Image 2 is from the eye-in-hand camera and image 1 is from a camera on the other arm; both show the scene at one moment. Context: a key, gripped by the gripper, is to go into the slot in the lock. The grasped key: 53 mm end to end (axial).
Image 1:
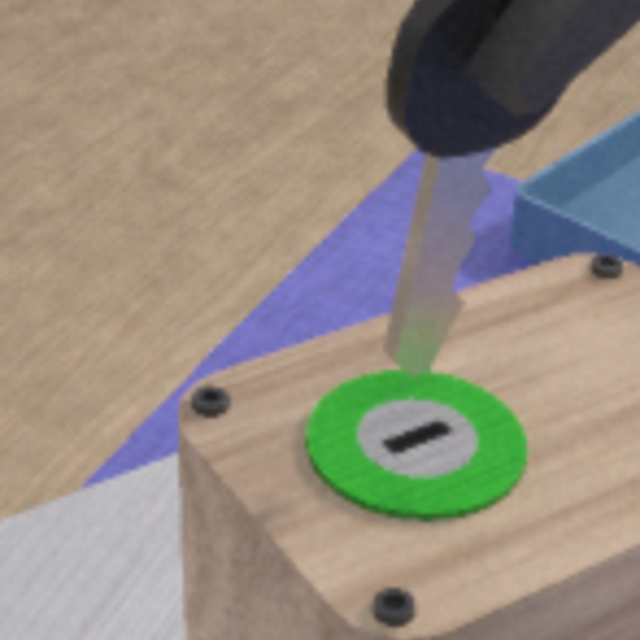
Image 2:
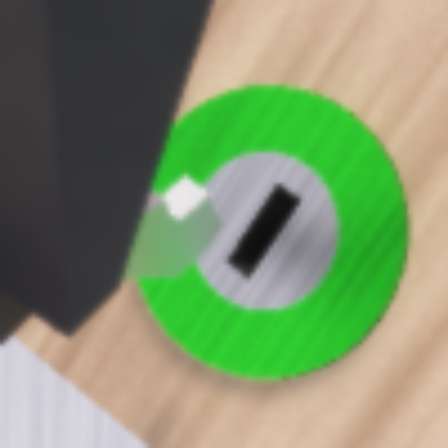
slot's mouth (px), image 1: (417, 437)
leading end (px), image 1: (414, 367)
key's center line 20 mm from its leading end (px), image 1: (446, 230)
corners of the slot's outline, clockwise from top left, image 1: (380, 441), (440, 419), (454, 432), (393, 456)
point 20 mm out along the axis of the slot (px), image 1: (433, 301)
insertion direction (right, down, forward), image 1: [-0.09, 0.68, 0.72]
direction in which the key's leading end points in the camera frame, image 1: [-0.17, 0.63, 0.76]
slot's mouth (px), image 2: (263, 231)
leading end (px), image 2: (204, 228)
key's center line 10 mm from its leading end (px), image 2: (166, 227)
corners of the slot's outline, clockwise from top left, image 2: (277, 181), (302, 200), (249, 280), (225, 261)
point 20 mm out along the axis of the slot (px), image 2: (171, 220)
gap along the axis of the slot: 10.4 mm
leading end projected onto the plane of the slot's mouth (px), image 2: (250, 233)
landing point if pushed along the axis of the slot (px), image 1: (407, 435)

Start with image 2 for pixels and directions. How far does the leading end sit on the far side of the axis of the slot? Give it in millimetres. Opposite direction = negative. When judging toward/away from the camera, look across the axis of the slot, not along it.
1.2

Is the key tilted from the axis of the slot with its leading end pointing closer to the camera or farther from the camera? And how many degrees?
6° farther

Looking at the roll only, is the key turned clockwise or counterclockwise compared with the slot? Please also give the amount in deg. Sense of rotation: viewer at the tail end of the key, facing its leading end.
0°
